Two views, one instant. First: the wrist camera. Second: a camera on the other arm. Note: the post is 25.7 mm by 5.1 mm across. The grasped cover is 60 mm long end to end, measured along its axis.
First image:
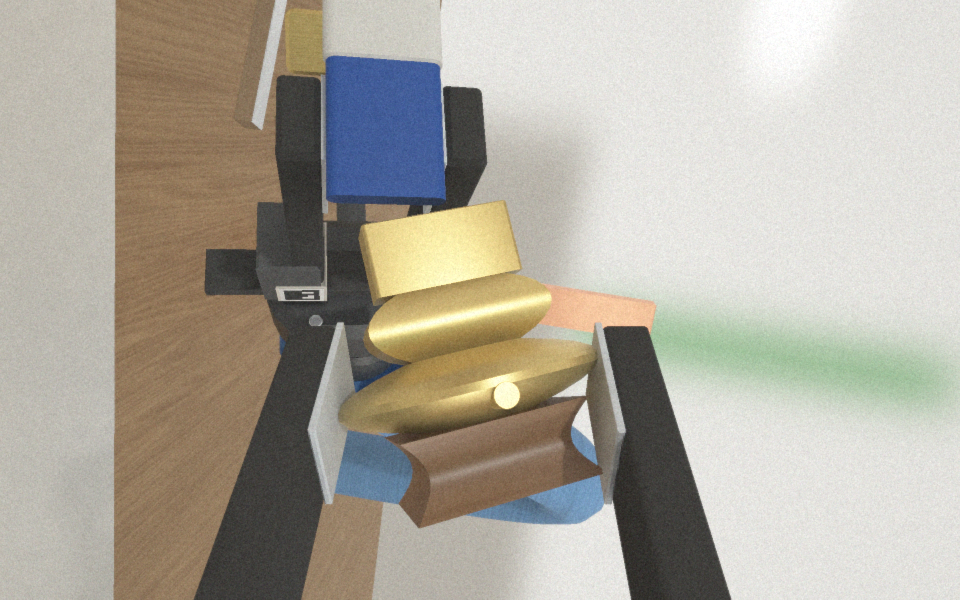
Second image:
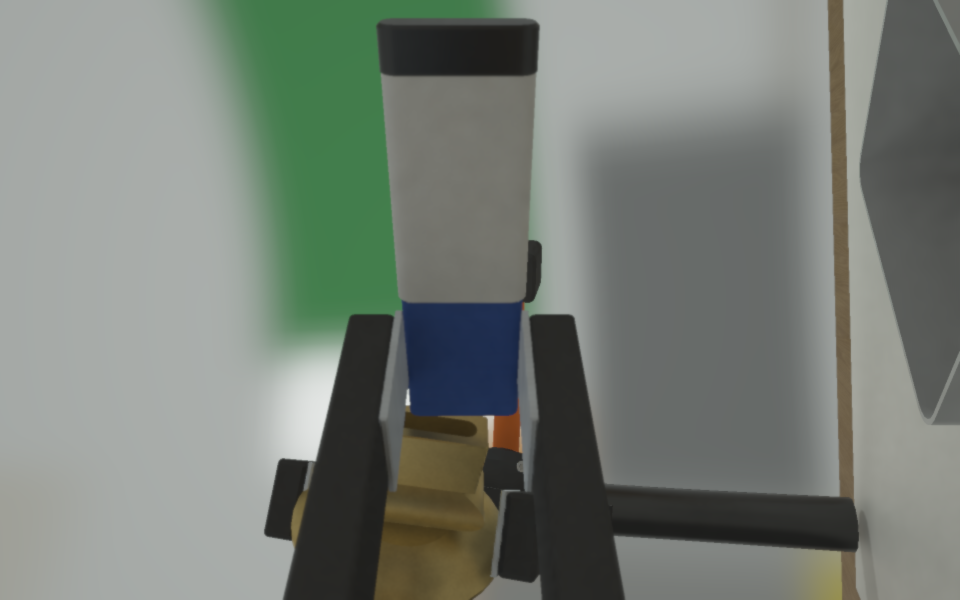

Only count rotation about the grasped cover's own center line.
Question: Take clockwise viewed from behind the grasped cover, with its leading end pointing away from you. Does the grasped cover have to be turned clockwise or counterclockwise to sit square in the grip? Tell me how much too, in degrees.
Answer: 14.0° counterclockwise

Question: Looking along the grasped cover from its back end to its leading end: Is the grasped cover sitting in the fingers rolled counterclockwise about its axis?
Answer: no
